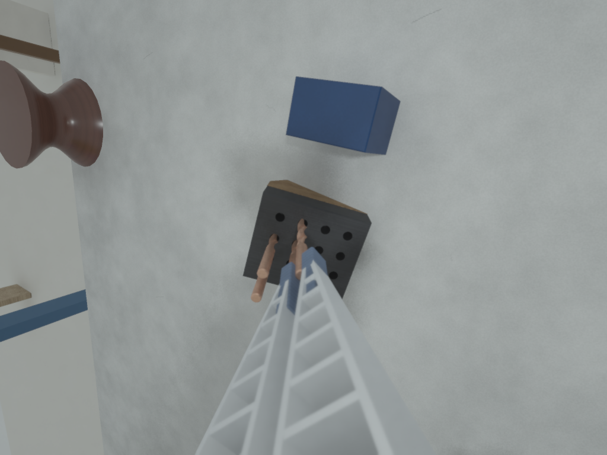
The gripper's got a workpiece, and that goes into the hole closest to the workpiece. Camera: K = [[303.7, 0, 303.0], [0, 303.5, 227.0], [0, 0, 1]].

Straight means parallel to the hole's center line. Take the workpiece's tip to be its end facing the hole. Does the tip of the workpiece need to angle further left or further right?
Further right

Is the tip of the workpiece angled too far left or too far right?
Too far left

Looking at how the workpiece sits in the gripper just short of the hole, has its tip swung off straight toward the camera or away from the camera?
Its tip has swung 2° toward the camera.

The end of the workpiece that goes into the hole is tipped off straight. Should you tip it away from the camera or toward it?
away

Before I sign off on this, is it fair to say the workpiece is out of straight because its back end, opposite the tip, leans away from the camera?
Yes
